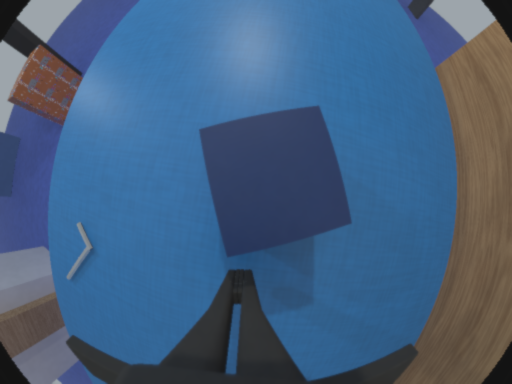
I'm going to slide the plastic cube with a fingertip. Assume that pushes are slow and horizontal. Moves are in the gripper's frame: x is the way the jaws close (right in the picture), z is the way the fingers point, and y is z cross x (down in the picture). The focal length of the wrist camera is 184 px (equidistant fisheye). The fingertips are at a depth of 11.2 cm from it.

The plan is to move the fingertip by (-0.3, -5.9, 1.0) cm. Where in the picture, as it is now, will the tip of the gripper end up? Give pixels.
(232, 182)

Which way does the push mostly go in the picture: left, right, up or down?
up

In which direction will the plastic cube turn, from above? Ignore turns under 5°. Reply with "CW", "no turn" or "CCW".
CW
